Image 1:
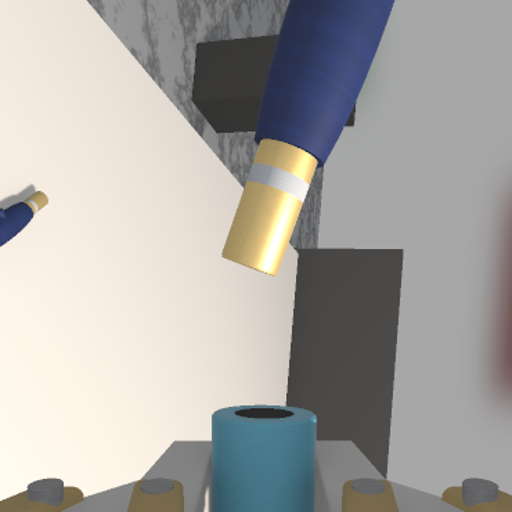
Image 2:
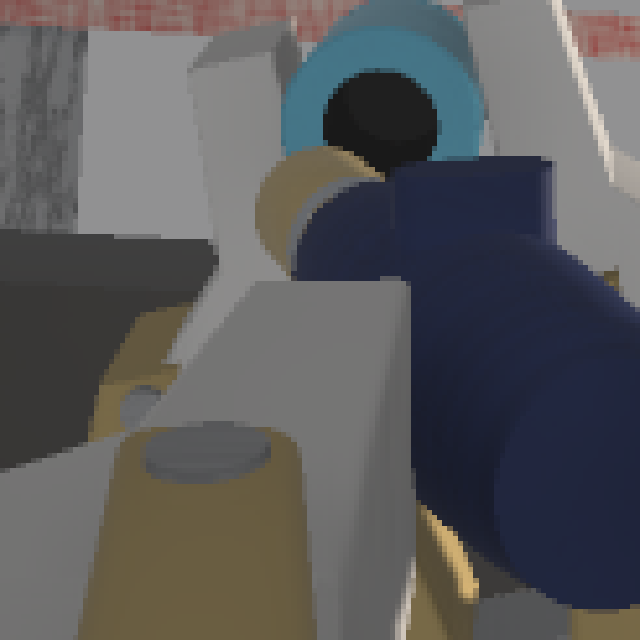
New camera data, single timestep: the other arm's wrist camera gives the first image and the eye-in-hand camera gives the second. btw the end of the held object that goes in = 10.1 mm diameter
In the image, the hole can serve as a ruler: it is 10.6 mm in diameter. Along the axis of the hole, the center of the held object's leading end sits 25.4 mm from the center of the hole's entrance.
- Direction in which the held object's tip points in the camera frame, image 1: [-0.34, 0.93, 0.13]
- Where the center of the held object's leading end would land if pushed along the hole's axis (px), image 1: x=246, y=414
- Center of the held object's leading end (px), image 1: x=248, y=266
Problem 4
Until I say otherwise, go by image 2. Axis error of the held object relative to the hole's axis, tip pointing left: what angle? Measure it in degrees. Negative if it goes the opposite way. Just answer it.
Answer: 19
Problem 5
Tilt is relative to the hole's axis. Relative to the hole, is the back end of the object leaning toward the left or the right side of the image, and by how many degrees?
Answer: Toward the right side, 19 degrees
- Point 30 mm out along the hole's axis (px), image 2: x=345, y=199
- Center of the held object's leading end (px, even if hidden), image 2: x=317, y=209
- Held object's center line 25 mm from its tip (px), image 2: x=400, y=285
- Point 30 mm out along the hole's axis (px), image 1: x=266, y=240
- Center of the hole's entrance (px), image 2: x=380, y=126
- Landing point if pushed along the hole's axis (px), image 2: x=350, y=146
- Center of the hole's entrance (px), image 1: x=264, y=413
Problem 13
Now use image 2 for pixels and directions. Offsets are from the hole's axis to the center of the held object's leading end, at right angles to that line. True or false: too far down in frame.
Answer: True
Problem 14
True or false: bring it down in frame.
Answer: False
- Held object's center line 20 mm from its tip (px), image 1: x=289, y=151
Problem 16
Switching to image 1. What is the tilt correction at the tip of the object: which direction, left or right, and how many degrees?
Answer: Right, 19°
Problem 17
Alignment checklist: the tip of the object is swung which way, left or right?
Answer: left
